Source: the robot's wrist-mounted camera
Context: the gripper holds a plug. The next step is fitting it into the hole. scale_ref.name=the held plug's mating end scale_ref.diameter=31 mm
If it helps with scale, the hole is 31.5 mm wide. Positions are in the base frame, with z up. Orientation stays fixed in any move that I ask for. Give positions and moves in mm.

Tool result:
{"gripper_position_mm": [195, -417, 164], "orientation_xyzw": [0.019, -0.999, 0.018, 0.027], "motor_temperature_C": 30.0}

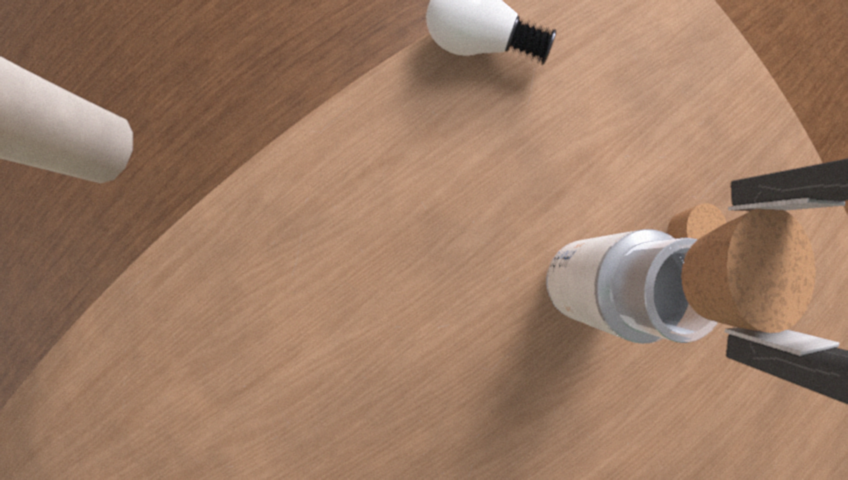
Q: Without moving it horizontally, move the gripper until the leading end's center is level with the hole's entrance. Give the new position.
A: [195, -417, 141]
